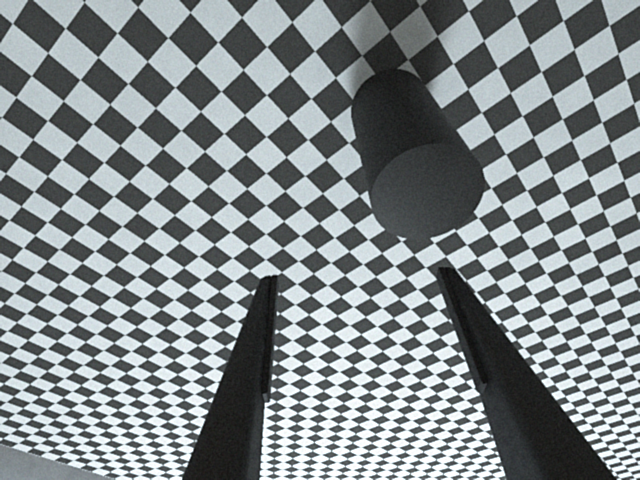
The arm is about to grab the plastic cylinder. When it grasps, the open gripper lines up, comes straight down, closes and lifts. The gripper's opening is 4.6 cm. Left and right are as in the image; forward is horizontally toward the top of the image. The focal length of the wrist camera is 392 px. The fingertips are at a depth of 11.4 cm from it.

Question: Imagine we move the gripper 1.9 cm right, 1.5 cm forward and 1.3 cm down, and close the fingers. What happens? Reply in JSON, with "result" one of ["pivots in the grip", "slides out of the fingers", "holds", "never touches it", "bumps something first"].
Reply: {"result": "never touches it"}

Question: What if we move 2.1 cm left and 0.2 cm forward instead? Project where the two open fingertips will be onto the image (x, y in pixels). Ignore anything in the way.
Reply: [205, 276] and [366, 268]

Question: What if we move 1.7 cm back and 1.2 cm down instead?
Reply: [283, 288] and [418, 282]
